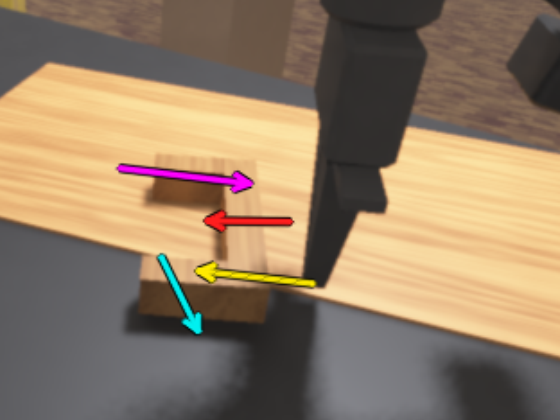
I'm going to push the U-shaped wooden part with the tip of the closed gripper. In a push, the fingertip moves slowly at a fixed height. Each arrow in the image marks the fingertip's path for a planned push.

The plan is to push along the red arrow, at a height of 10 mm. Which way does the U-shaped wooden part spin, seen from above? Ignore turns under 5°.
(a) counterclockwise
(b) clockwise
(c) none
a
